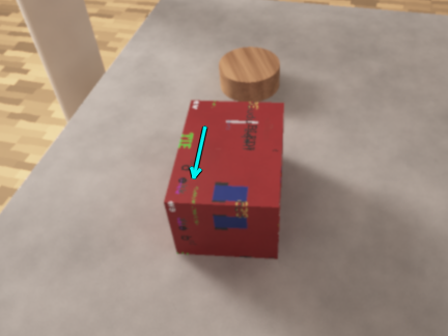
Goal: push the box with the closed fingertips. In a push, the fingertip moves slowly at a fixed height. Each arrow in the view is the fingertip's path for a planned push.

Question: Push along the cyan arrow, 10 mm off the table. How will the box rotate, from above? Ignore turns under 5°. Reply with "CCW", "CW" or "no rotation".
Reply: CCW

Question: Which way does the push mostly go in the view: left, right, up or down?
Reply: down

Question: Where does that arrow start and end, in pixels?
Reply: From (204, 127) to (193, 177)
